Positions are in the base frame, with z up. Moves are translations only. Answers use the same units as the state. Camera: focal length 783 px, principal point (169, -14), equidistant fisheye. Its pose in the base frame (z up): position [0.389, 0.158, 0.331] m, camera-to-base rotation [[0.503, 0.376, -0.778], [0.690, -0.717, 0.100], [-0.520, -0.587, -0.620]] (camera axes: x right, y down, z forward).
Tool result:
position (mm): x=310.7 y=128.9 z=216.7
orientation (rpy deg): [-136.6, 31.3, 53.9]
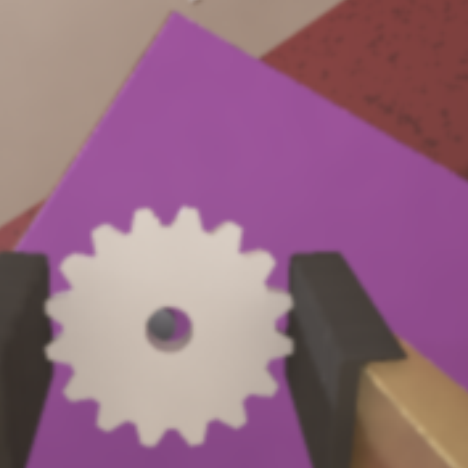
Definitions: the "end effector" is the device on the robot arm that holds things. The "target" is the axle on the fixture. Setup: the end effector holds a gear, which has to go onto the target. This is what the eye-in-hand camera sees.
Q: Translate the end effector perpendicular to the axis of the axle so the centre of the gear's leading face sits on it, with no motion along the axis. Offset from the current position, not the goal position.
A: x=0.0 y=-3.0 z=0.6
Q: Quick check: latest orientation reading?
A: [-136.6, 31.3, 53.9]
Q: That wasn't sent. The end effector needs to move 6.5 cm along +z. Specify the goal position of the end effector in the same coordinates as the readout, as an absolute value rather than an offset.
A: x=310.7 y=128.9 z=281.7
